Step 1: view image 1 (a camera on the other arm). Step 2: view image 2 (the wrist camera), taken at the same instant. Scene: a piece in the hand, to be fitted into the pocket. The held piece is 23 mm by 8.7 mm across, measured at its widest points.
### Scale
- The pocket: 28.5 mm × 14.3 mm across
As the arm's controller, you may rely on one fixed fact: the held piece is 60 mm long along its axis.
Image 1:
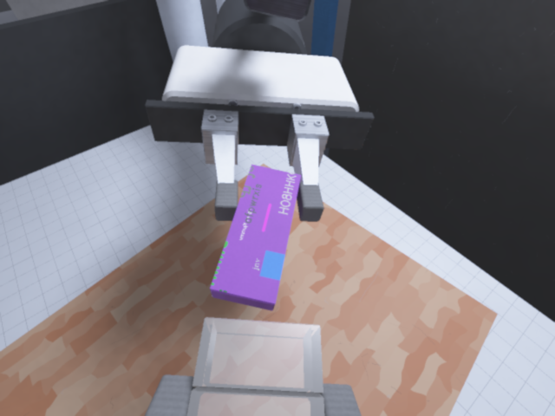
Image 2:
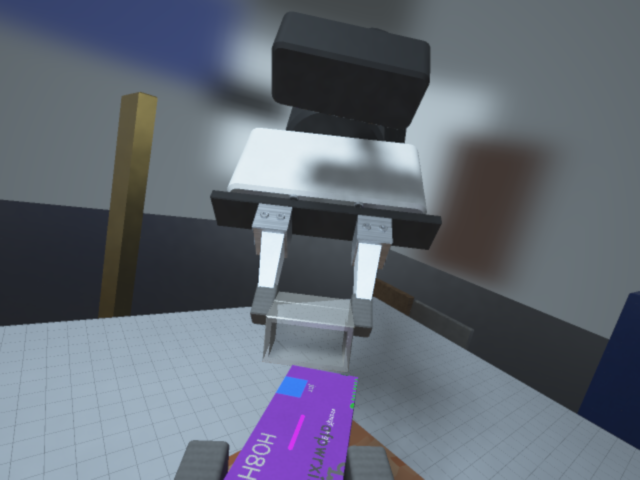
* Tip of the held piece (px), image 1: (242, 301)
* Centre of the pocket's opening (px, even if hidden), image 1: (261, 329)
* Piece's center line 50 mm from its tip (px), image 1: (271, 191)
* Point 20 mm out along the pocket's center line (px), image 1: (265, 269)
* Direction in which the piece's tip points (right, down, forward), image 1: [-0.19, 0.81, -0.55]
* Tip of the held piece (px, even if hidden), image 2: (323, 382)
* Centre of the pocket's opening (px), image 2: (307, 344)
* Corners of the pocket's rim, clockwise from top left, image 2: (271, 322), (347, 331), (343, 367), (268, 357)
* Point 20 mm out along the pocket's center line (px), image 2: (302, 373)
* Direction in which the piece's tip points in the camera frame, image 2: [0.18, -0.08, 0.98]
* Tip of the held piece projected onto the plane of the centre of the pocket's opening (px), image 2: (324, 365)
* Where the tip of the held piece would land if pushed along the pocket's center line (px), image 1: (238, 333)
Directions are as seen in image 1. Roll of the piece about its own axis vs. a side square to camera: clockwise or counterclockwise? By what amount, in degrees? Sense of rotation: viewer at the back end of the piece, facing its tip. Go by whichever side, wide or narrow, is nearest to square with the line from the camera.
Clockwise, 4.0 degrees
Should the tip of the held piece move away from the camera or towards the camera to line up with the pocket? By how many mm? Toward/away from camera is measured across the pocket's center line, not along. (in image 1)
Towards, 7.6 mm
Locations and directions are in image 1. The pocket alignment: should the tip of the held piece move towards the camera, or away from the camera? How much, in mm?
Towards, 7.6 mm
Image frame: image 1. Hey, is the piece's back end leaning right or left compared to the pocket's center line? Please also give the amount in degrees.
Right, 8.8 degrees
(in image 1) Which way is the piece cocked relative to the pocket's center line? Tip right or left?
Left
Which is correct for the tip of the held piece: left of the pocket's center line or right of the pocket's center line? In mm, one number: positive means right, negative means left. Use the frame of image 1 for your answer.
-7.1
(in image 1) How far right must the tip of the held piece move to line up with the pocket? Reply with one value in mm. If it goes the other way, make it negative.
7.1
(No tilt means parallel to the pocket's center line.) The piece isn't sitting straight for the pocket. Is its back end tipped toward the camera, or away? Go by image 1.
Toward
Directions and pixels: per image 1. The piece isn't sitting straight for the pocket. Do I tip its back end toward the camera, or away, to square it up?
Away
